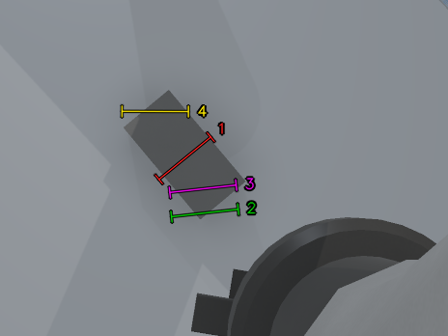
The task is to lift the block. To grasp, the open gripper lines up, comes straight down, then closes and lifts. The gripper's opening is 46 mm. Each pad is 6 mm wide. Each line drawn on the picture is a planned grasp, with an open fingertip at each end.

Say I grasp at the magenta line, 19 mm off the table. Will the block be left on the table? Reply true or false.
true
